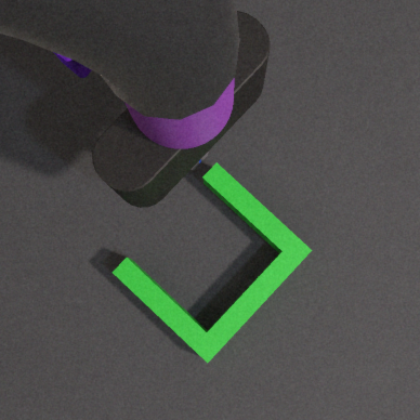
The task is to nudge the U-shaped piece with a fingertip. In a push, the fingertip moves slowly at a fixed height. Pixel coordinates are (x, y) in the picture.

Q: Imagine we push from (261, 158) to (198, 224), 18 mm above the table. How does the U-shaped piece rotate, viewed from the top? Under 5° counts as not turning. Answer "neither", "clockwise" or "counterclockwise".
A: counterclockwise
